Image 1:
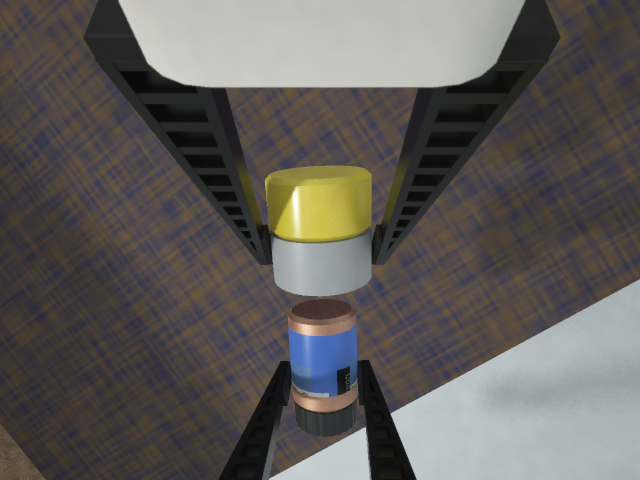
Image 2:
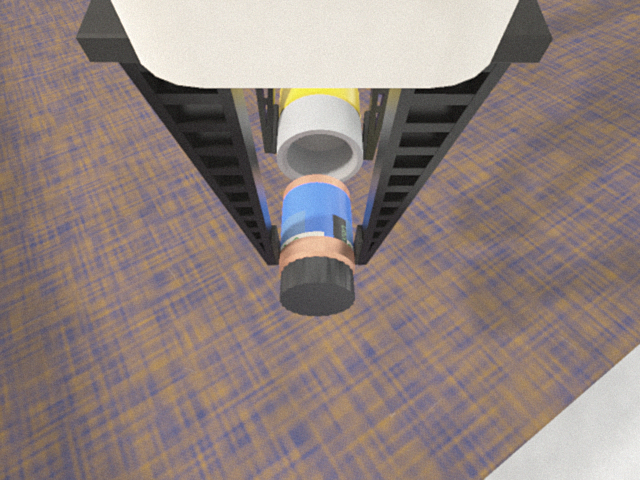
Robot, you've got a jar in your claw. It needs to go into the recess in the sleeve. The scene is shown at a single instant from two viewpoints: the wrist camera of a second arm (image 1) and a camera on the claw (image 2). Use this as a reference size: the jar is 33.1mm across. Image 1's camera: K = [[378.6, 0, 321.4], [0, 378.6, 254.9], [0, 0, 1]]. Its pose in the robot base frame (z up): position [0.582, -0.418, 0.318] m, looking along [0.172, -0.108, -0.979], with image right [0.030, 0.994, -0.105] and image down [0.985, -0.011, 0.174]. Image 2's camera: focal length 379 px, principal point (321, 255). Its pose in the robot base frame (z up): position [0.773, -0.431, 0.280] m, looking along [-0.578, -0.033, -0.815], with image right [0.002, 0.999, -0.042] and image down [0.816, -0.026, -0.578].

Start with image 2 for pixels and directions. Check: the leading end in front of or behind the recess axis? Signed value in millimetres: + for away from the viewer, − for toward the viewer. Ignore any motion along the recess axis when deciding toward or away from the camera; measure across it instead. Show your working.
Image 2: leading end at (316, 195), recess at (319, 160)
Image 1: leading end at (321, 308), recess at (323, 274)
Let g be the gap along the axis, d the offset away from image 2's camera, and s the offset to the right in image 2
s ≈ -1.7 mm
In image 2 it looks 16.9 mm out along the axis: 0.77 g + 0.63 d = 16.9
In image 1 it looks 16.2 mm out along the axis: 0.92 g - 0.39 d + 0.03 s = 16.2
Solving: g = 19.1 mm, d = 3.4 mm
Answer: 3.4
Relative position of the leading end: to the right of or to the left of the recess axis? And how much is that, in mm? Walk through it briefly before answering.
Leading end at (316, 195), recess at (319, 160)
Gap along the axis ≈ 19.1 mm
Pushed straight in, it lands at (316, 165)
Its miss has a component of 3.3 px to the left
Scale that way ≈ 1.93 px/mm
Offset = 3.3 / 1.93 = 1.7 mm
Answer: 1.7 mm left
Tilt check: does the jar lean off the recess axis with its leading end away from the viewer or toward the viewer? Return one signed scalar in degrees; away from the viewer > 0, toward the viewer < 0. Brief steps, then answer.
If it were straight, the jar would be seen about 56° from end-on
It's seen about 47° from end-on
Its tail end leans 56 - 47 = 9° toward the viewer, so its leading end points away from the viewer
Answer: 9
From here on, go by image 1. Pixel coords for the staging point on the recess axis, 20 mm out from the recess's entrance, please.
(325, 313)
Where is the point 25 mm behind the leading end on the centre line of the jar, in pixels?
(323, 356)
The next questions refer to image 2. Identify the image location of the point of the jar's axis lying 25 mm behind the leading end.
(316, 235)
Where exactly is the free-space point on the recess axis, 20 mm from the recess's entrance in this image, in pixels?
(320, 193)
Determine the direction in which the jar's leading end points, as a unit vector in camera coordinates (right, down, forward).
[-0.01, -0.83, 0.55]
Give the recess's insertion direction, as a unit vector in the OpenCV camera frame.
[-0.01, -0.90, 0.43]
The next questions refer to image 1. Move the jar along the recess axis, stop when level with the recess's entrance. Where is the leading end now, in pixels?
(319, 272)
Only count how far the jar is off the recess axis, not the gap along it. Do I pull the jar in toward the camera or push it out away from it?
Pull it in toward the camera, 3.5 mm.
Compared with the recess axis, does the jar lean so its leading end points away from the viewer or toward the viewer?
Away
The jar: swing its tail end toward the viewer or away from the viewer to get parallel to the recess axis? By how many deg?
8° away
